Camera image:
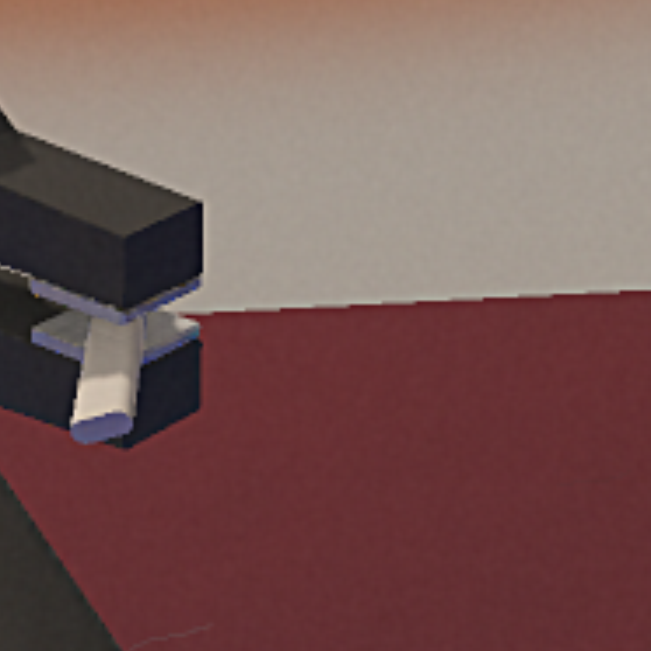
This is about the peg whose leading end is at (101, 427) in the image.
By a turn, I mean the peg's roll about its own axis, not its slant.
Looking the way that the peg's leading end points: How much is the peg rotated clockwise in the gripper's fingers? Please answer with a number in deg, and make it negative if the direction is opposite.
+21.6
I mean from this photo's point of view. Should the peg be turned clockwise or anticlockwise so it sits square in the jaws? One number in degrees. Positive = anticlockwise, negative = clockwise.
-21.6
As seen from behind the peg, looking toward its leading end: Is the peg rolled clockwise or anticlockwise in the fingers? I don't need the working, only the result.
clockwise
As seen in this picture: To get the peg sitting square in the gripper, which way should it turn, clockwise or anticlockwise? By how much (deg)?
clockwise, 21.6°
